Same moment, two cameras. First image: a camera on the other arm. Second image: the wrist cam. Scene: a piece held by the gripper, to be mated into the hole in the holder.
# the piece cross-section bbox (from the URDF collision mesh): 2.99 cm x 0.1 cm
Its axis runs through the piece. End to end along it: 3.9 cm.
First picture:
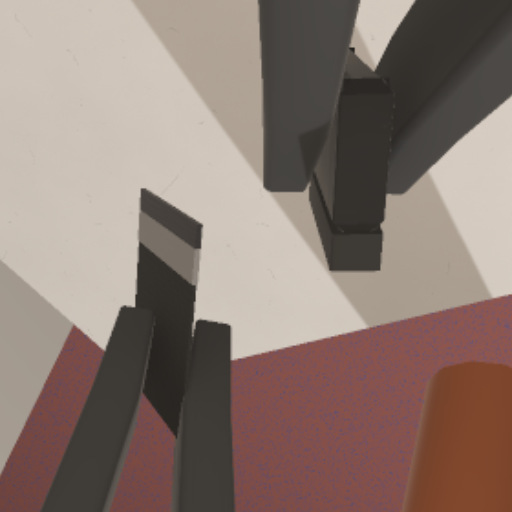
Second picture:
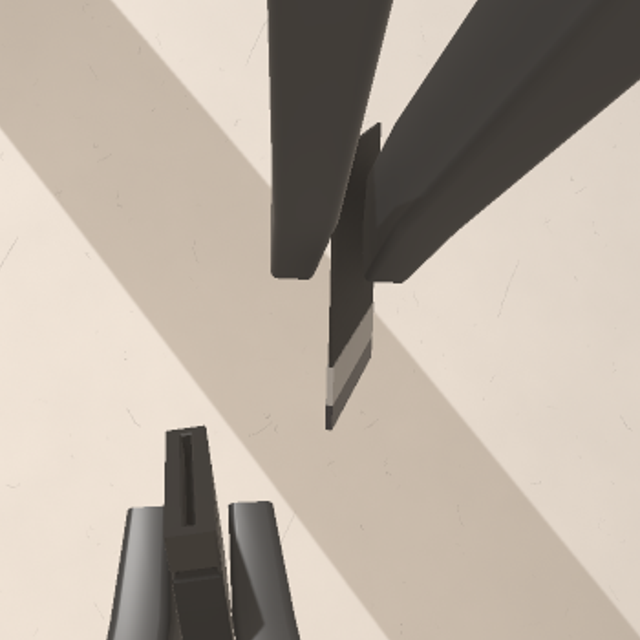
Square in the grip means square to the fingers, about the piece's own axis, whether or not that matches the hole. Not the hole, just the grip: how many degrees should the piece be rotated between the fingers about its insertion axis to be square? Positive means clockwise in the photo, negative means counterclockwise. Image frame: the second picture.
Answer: -22.6°

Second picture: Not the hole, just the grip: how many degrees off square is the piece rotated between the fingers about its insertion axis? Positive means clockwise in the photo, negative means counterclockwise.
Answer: 22.6°

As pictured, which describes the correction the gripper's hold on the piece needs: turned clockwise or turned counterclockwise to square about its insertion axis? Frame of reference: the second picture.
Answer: It needs to be turned counterclockwise.

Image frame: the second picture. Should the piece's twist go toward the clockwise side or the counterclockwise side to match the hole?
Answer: counterclockwise

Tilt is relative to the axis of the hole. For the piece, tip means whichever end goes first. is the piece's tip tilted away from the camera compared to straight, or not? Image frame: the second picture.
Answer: yes

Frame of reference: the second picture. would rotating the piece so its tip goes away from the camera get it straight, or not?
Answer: no

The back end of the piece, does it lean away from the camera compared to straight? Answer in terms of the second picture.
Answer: No

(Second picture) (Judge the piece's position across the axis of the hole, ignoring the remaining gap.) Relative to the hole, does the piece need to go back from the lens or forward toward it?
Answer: Forward toward the lens, 22.0 mm.

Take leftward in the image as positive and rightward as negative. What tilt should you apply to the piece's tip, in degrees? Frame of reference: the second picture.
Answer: -5.7°

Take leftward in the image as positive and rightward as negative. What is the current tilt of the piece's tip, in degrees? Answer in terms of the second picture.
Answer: 5.7°

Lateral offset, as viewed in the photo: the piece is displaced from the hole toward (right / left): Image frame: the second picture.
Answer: Right
